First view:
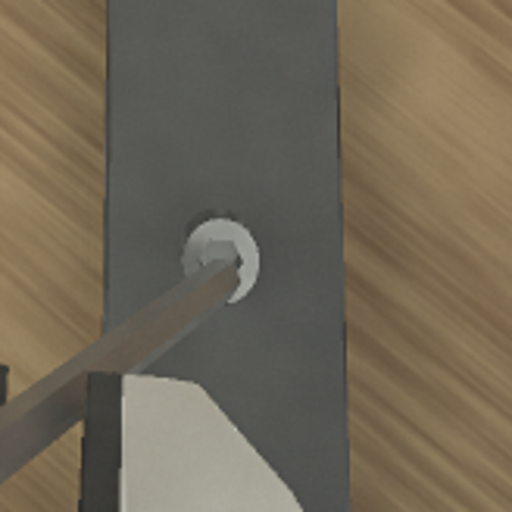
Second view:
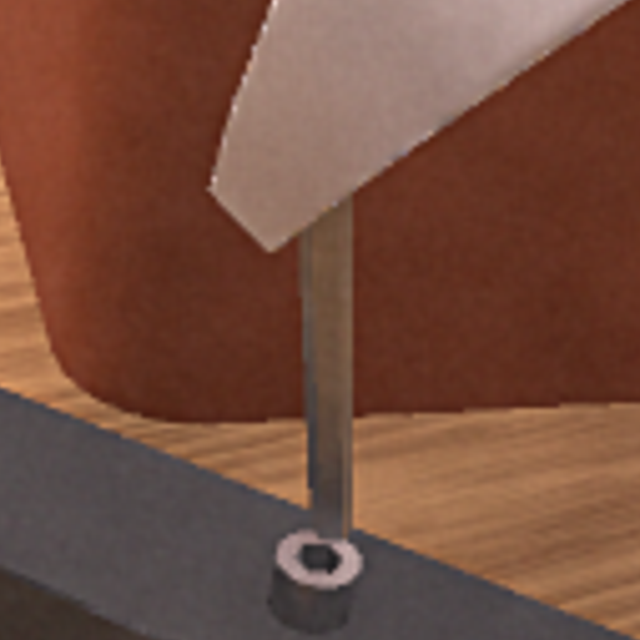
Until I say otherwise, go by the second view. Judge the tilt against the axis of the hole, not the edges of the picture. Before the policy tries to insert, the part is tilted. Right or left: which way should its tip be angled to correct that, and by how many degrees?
Left, 7 degrees
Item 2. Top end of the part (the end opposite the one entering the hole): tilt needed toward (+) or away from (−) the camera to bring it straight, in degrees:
-19°
